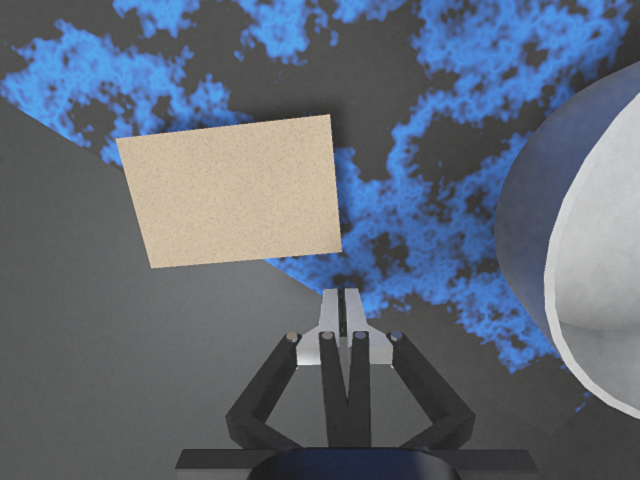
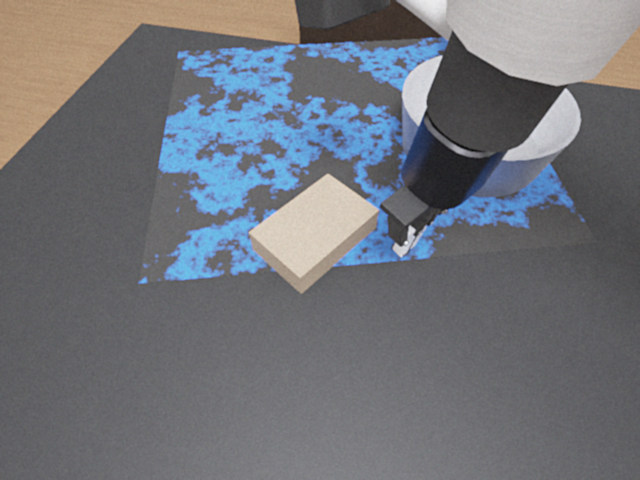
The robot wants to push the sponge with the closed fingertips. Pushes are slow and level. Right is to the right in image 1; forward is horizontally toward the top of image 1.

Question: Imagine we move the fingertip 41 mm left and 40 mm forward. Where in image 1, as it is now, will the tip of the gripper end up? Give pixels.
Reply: [262, 224]

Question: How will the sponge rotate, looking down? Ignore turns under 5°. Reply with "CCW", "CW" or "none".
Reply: none

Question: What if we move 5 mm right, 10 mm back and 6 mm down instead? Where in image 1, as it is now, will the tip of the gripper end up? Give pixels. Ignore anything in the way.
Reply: [349, 307]

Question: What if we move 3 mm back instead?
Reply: [340, 300]
